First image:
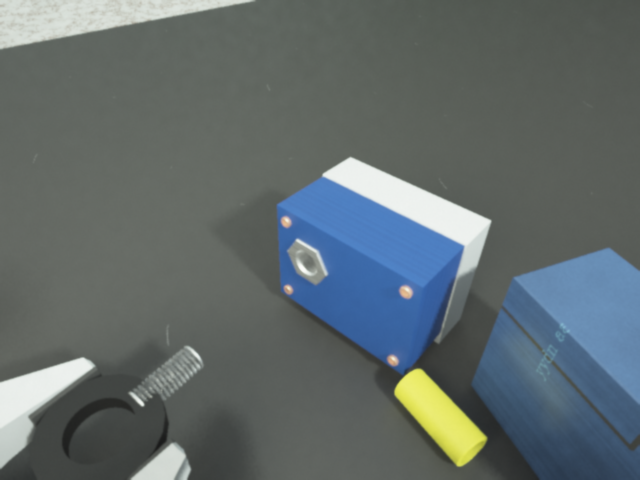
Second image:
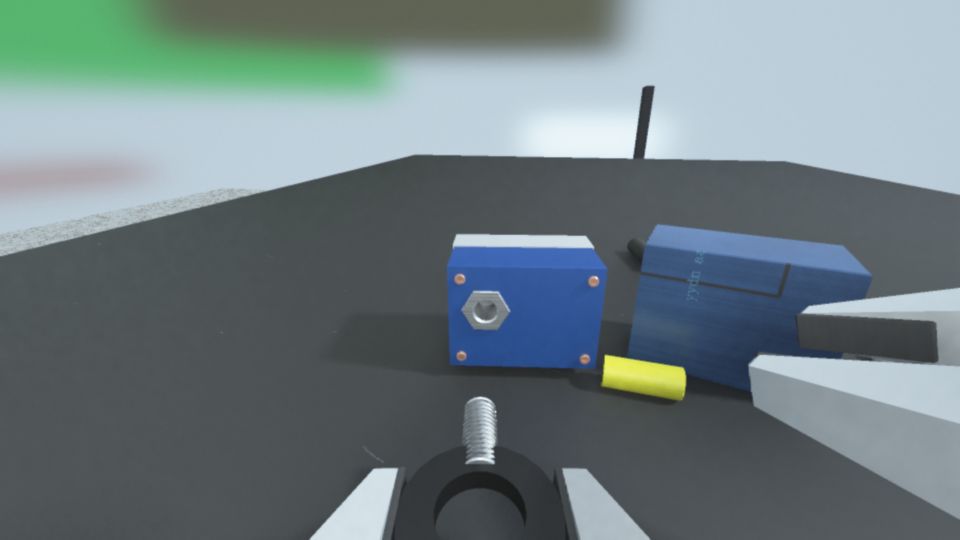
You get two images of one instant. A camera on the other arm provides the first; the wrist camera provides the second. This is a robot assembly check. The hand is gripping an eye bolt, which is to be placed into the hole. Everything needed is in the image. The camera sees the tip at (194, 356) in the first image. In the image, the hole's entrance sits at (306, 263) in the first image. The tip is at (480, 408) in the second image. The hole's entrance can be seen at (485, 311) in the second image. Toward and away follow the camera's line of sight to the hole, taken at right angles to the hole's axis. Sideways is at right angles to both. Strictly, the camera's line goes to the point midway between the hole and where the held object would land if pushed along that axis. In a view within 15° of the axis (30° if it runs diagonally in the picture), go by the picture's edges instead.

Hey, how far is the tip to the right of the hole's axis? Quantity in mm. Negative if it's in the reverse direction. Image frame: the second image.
0.3
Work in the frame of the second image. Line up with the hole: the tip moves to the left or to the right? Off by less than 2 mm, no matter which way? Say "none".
none
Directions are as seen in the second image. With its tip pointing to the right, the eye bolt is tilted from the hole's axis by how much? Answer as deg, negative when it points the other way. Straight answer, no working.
-3
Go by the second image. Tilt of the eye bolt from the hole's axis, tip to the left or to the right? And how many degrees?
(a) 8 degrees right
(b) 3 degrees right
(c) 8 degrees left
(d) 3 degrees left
d
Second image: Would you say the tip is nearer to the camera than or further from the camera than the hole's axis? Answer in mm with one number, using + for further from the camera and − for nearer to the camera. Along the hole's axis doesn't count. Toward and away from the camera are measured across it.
4.5
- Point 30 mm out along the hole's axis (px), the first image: (251, 303)
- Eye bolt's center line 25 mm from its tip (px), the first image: (132, 408)
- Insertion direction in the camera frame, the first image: [0.66, -0.48, 0.58]
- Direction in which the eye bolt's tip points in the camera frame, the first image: [0.62, -0.51, 0.59]
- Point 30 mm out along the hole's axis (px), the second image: (483, 348)
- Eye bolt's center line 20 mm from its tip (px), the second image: (480, 462)
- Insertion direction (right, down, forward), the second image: [0.04, -0.36, 0.93]
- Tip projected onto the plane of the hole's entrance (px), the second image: (485, 320)
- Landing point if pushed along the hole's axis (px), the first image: (306, 271)
